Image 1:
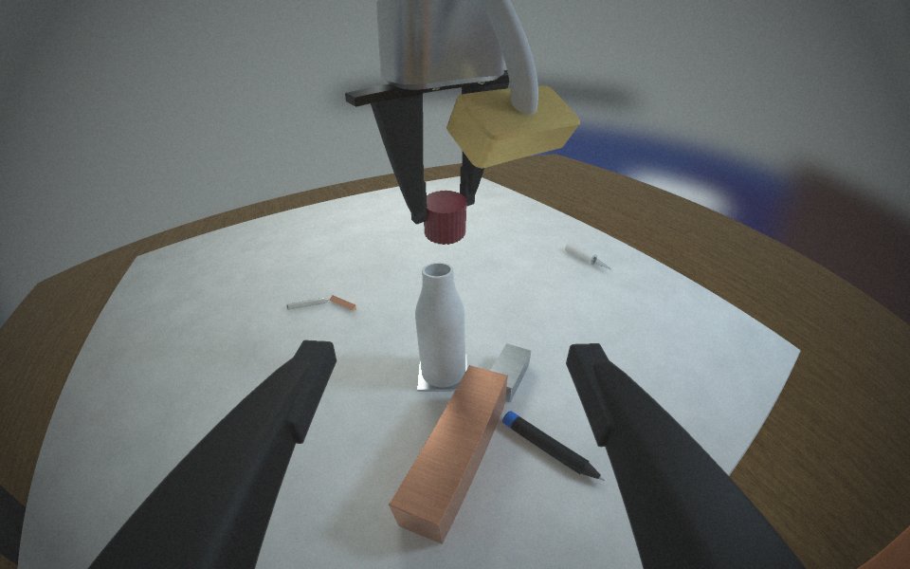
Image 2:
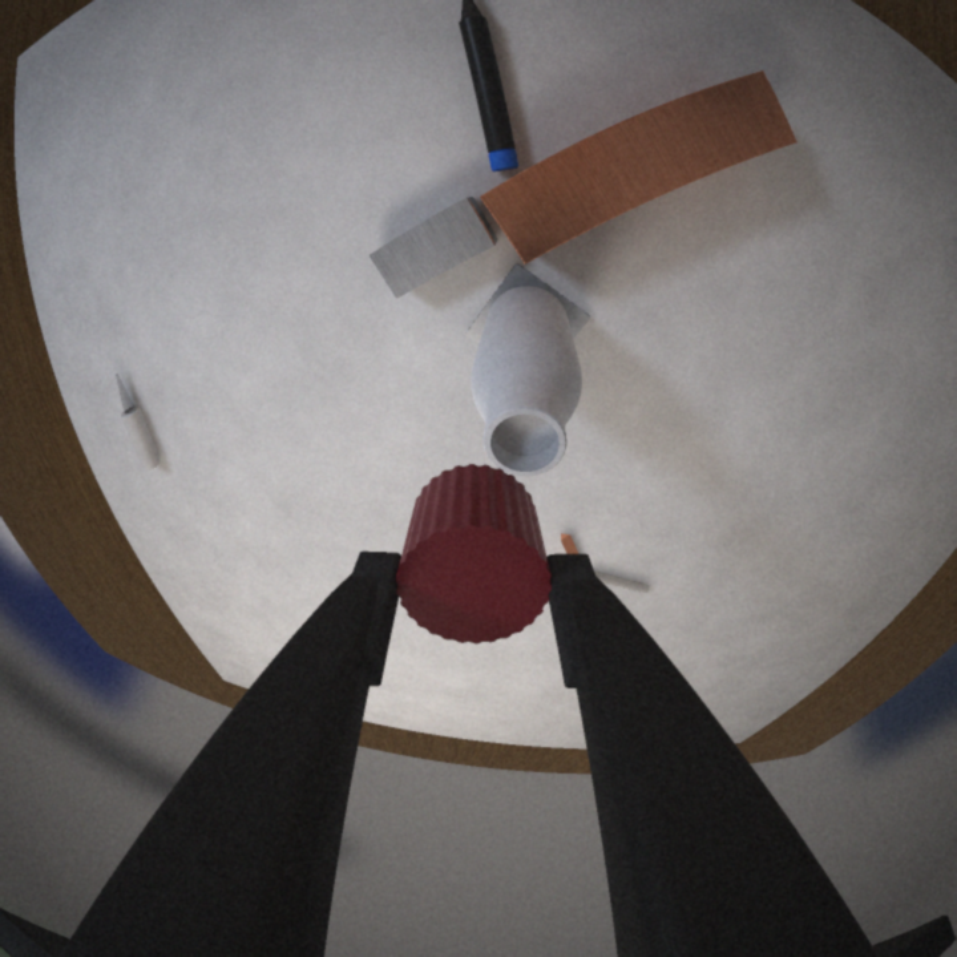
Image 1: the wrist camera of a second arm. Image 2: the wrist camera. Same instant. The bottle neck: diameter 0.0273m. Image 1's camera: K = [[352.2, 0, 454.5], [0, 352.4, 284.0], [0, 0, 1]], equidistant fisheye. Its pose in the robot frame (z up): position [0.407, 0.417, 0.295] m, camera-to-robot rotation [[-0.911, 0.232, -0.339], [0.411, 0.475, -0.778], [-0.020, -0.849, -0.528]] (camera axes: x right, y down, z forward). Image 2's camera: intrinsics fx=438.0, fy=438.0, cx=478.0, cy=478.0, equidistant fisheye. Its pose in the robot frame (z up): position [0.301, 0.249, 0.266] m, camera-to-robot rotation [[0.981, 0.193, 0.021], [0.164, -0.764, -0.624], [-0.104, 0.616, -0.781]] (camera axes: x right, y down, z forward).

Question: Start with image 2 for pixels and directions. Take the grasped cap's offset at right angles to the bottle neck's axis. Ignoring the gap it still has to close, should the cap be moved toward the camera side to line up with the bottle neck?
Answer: Yes
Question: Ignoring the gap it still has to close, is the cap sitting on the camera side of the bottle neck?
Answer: No
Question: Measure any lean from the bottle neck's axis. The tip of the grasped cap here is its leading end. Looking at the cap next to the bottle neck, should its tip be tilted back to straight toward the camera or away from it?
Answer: Its tip should be tilted back toward the camera.
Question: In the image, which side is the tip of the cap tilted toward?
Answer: Left
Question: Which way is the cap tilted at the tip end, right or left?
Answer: Left
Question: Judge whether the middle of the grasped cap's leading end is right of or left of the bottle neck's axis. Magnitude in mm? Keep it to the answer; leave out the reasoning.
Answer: Left, 13 mm
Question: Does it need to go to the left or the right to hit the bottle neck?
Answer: right
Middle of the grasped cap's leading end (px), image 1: (444, 231)
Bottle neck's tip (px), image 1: (437, 269)
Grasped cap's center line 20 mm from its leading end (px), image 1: (444, 212)
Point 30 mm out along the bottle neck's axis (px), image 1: (436, 237)
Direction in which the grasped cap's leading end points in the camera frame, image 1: [-0.01, 0.70, 0.71]
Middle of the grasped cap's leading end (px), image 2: (474, 520)
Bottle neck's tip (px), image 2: (524, 444)
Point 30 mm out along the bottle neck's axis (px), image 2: (522, 506)
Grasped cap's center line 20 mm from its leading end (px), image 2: (474, 563)
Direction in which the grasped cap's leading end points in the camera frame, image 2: [0.00, -0.44, 0.90]
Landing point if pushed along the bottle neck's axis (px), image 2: (484, 460)
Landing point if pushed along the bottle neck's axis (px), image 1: (446, 262)
